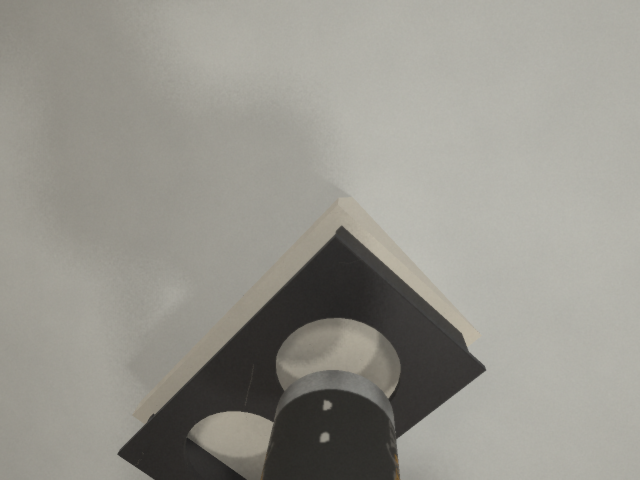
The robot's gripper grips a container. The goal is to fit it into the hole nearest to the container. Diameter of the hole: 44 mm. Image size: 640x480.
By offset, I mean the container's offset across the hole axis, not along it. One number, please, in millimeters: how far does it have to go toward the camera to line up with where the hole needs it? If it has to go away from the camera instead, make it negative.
-3 mm
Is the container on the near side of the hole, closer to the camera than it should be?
Yes
